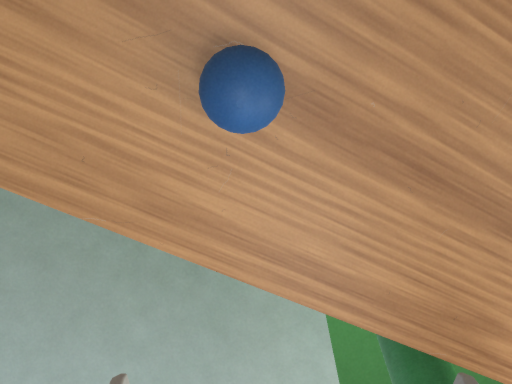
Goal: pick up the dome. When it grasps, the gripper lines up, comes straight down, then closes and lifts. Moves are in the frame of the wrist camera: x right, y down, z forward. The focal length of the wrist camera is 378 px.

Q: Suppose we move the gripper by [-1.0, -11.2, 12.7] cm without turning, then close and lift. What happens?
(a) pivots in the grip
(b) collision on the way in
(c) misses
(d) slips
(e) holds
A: d

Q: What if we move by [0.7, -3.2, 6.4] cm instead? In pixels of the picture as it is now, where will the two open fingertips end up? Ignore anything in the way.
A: [190, 241] and [395, 240]

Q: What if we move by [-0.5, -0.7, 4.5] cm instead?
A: [154, 308] and [384, 308]
